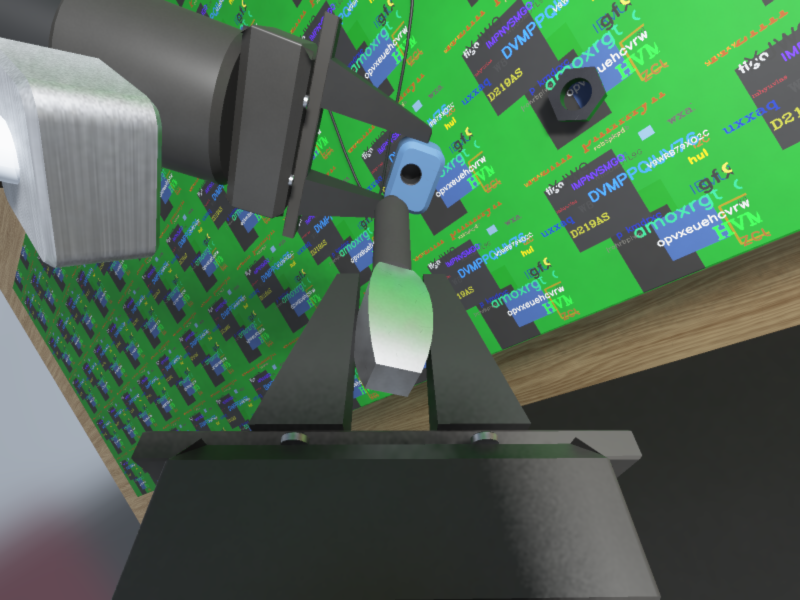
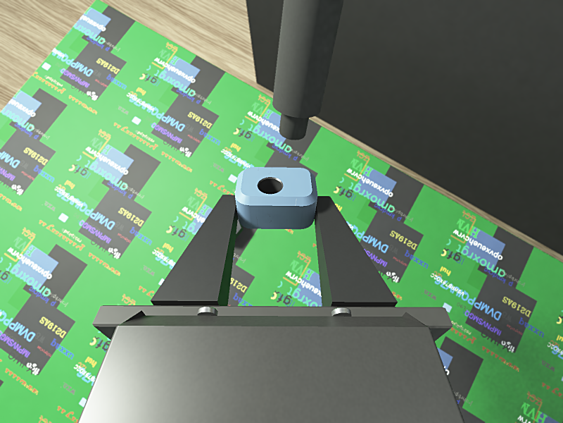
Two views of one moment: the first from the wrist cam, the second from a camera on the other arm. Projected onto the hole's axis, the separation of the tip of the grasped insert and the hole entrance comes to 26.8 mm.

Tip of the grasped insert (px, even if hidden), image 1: [391, 203]
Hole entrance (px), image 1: [411, 174]
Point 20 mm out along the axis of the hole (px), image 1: [413, 188]
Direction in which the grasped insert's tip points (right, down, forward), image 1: [-0.02, -0.63, 0.77]
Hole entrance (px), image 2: [270, 185]
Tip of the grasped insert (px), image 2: [292, 133]
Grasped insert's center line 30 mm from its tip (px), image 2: [311, 10]
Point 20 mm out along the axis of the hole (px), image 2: [269, 139]
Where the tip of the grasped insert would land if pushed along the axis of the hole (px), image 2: [288, 198]
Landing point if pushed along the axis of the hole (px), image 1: [391, 183]
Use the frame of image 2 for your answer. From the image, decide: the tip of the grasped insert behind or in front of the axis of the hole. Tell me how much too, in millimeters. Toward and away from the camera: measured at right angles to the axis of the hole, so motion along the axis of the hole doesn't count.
In front, 7 mm
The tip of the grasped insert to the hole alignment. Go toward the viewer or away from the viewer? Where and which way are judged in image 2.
Away
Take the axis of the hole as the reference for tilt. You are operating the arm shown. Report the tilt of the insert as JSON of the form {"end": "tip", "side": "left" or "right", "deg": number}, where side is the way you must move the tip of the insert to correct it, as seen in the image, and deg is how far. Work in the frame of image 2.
{"end": "tip", "side": "right", "deg": 6}
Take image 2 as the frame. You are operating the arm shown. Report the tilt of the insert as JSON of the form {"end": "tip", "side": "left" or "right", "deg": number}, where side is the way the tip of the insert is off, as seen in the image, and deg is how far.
{"end": "tip", "side": "left", "deg": 6}
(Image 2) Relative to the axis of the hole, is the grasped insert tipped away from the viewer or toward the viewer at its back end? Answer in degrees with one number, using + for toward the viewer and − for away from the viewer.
-2
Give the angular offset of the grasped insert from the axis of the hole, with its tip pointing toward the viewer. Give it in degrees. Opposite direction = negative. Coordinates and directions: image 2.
2
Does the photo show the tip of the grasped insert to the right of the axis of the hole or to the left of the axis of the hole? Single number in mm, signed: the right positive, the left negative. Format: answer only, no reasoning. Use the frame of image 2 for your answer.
7
